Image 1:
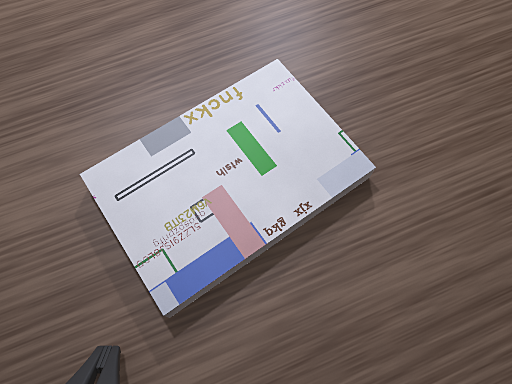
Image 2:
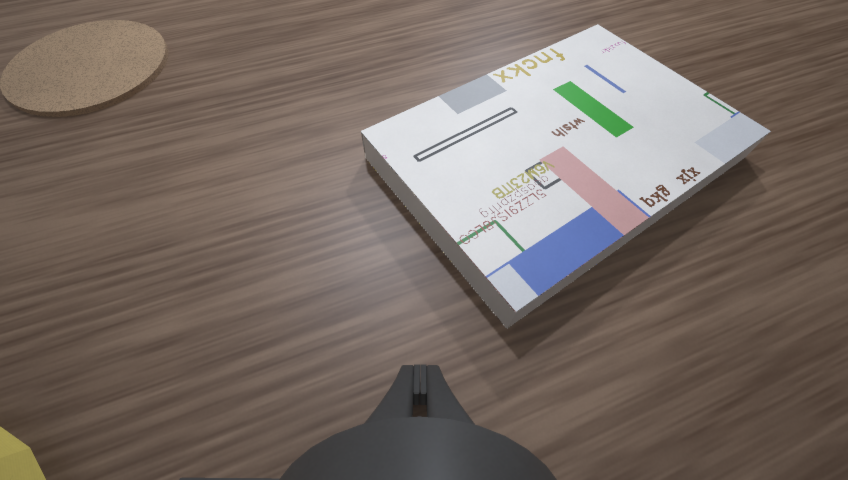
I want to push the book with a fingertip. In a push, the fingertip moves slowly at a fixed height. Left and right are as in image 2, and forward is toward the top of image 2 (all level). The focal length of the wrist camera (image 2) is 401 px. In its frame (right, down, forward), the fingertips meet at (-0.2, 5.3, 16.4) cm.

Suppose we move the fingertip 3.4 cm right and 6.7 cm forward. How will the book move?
It slides along with almost no turn.

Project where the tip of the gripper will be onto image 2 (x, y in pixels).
(489, 233)

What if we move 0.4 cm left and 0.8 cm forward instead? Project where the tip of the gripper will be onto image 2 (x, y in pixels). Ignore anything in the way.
(411, 351)

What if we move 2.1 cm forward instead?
(419, 321)
